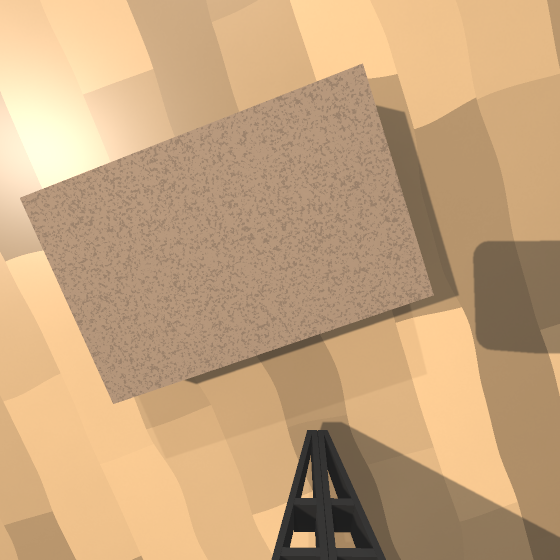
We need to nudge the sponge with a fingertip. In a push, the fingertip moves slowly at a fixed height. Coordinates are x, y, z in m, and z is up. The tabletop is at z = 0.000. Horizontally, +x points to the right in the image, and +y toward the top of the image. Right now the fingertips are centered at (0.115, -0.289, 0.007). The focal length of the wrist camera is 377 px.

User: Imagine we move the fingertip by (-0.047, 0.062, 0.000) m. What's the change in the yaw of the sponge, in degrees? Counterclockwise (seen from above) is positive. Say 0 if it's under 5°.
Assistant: -30

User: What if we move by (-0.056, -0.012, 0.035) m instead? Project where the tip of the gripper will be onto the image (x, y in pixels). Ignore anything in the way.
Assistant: (123, 551)

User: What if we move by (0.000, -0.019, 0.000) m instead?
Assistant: (316, 487)
